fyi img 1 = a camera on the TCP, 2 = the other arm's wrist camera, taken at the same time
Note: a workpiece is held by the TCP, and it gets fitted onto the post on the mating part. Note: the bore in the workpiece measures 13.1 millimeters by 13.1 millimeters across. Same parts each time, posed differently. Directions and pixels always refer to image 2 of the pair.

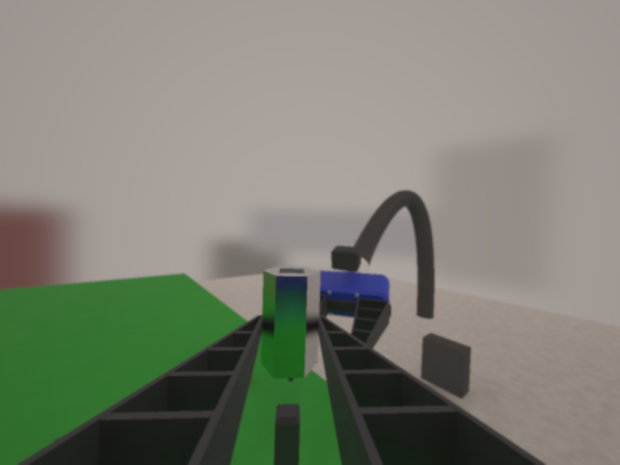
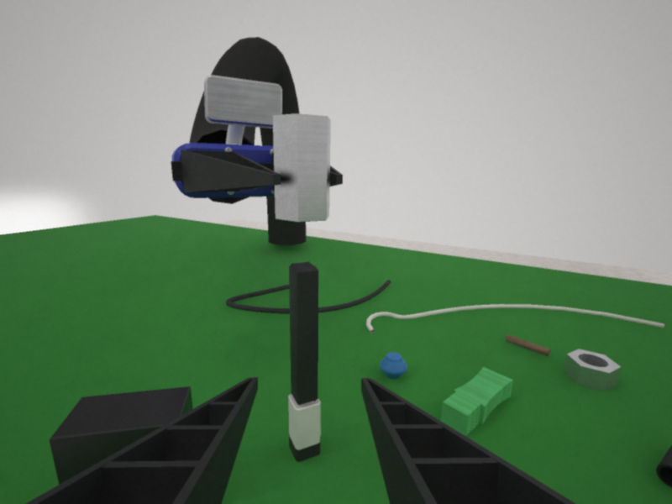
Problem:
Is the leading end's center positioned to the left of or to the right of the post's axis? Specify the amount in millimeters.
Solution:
0.0 mm

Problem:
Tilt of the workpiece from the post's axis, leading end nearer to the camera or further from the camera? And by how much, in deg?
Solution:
0°

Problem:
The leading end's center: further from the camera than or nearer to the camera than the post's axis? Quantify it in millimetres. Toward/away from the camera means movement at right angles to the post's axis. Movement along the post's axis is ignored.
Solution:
0.0 mm

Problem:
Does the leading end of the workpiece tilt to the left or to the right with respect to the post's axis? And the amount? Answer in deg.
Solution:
0°

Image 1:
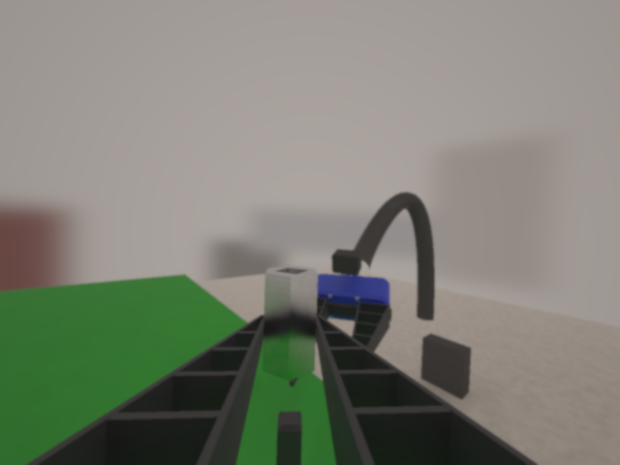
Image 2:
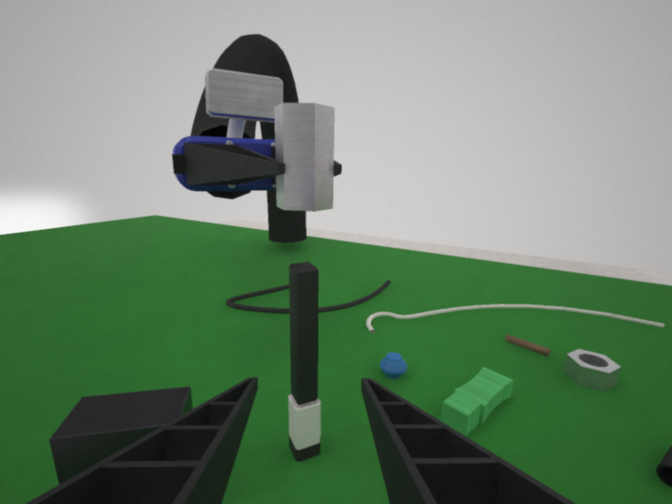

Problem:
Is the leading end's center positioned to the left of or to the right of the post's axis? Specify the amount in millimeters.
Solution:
0.7 mm right

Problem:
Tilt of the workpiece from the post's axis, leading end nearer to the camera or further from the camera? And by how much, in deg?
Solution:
0°

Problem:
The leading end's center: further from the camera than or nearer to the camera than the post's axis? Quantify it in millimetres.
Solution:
1.3 mm further

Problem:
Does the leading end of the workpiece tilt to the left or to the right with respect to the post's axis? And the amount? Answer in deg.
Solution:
0°

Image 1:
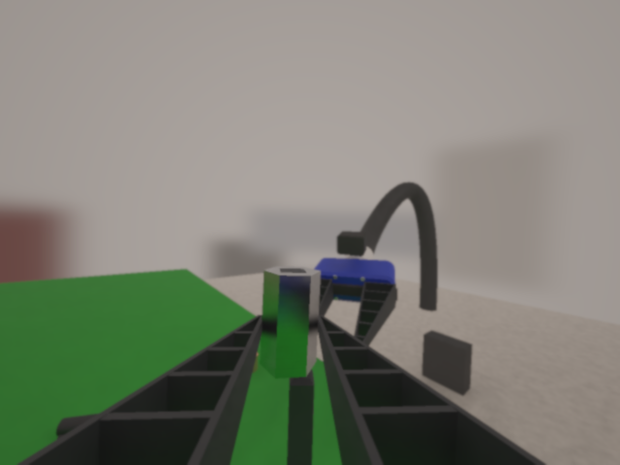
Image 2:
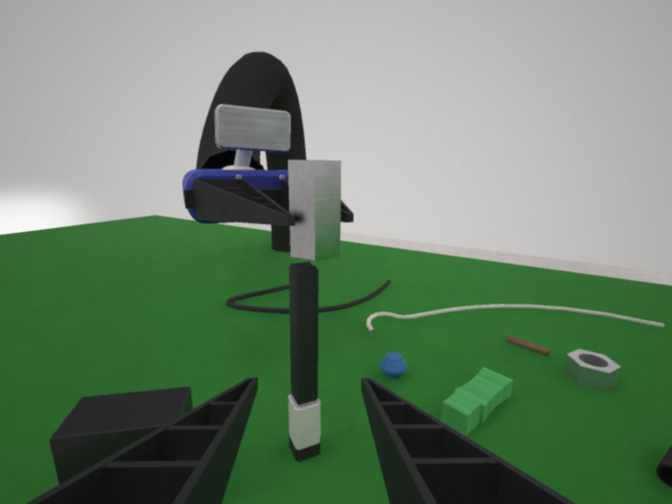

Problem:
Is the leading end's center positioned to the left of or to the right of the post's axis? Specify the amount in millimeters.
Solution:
6.6 mm right

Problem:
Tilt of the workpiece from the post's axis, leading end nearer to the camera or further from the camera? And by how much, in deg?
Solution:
1° further

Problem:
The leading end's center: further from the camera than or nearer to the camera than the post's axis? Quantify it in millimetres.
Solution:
2.3 mm further

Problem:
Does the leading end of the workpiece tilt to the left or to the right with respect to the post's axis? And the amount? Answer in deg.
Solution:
1° right

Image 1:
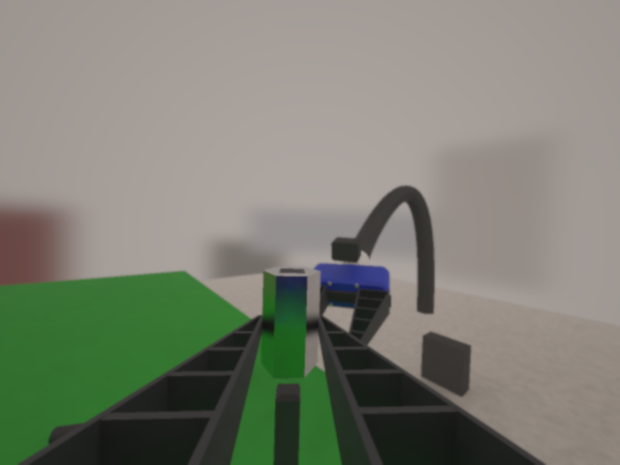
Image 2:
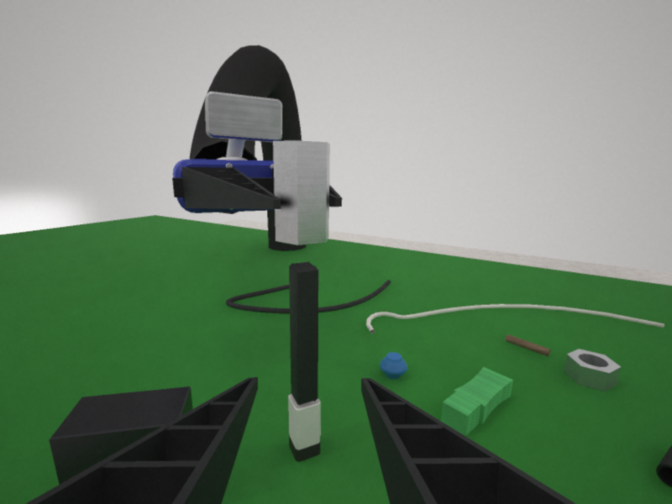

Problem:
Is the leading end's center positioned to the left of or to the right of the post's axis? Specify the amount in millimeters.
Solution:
0.2 mm left

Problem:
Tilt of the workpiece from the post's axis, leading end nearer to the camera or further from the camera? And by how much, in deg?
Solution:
0°

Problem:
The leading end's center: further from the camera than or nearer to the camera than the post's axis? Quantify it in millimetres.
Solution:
0.1 mm nearer

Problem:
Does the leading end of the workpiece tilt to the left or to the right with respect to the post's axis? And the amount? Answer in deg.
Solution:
0°
